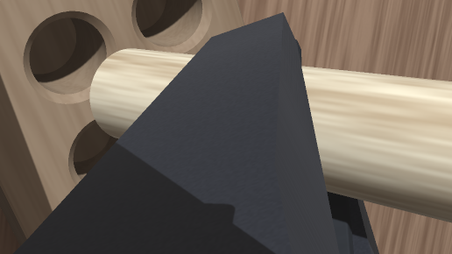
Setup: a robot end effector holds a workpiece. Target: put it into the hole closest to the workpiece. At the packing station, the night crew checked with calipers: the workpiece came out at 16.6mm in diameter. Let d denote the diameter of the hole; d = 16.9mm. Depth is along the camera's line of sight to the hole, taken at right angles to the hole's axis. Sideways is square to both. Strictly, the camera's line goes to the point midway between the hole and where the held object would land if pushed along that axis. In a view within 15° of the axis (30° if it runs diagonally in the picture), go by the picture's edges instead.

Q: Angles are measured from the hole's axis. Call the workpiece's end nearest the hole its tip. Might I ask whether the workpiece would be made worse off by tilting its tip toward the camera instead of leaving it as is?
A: Yes
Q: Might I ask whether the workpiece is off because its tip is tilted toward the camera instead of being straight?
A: Yes
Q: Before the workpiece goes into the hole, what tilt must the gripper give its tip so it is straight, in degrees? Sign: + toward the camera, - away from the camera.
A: -5.1°
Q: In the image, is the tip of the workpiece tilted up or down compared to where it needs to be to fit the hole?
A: down
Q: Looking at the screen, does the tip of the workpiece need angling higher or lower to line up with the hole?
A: Higher
